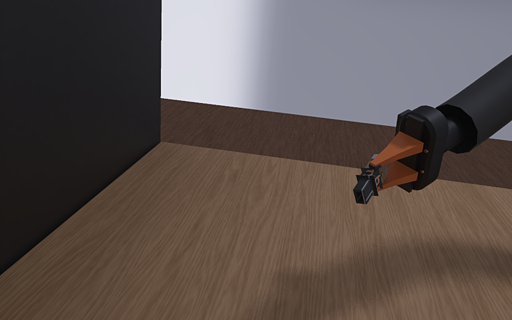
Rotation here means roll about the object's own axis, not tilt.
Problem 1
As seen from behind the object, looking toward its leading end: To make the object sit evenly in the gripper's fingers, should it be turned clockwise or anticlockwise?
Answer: Anticlockwise

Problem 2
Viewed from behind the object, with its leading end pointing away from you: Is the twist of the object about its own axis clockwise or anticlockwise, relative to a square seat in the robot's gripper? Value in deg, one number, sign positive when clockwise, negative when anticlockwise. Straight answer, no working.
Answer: +17

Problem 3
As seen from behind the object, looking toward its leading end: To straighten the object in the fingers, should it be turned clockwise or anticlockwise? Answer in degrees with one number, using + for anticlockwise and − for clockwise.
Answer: +17
